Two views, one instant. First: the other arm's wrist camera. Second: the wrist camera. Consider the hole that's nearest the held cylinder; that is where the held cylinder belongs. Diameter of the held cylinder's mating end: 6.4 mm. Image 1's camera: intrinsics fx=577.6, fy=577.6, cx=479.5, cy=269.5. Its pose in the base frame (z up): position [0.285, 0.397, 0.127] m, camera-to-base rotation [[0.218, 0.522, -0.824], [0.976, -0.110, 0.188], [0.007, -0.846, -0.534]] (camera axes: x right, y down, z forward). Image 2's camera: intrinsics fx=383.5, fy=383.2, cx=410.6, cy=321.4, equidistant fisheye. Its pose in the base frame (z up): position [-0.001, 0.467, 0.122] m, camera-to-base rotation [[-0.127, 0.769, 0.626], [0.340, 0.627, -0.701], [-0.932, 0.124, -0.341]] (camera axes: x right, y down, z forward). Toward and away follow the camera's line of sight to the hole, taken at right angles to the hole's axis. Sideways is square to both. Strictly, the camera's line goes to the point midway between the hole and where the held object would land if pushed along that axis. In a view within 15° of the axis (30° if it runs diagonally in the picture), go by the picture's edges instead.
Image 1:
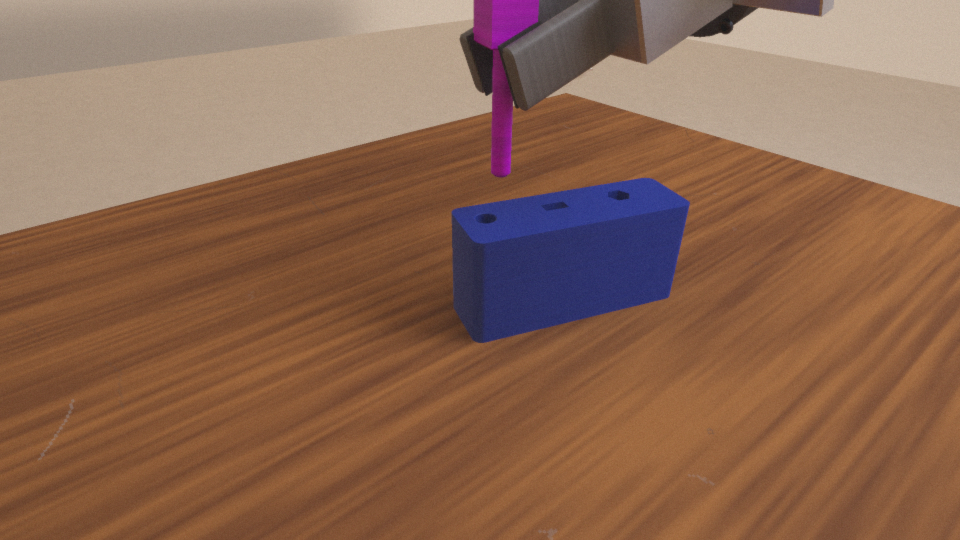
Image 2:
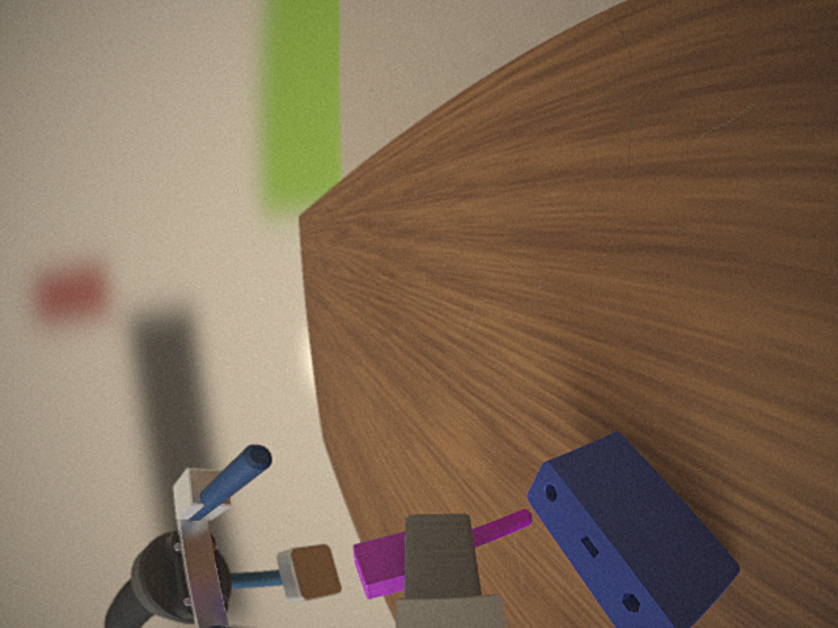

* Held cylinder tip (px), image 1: (500, 174)
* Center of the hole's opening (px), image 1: (485, 218)
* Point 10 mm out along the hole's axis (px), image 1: (486, 190)
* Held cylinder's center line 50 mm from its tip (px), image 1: (505, 6)
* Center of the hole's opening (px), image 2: (550, 492)
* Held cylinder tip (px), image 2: (528, 516)
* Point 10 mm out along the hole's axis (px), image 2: (528, 502)
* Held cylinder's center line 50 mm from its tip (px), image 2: (388, 565)
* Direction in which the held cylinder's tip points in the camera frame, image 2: [0.93, -0.12, 0.34]
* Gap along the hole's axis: 14 mm
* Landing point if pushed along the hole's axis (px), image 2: (559, 501)
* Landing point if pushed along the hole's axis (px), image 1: (499, 213)
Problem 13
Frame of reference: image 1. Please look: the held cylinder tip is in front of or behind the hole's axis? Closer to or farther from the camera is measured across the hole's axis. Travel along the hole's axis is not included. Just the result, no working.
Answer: Behind
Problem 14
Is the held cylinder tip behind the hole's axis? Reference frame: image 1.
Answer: Yes
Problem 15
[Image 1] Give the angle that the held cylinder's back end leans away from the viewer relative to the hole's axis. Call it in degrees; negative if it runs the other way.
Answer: 0
